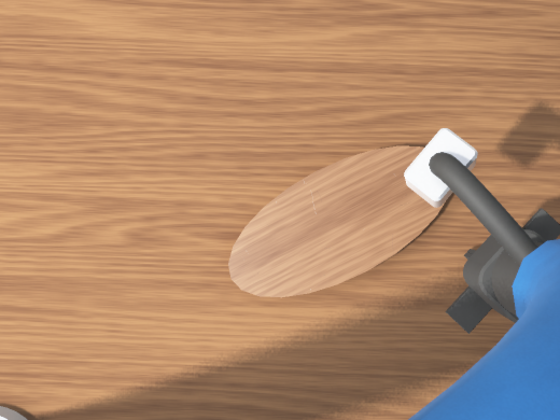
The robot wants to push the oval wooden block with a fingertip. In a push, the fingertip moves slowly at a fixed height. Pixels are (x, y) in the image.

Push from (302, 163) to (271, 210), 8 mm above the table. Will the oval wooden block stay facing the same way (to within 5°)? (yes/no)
no
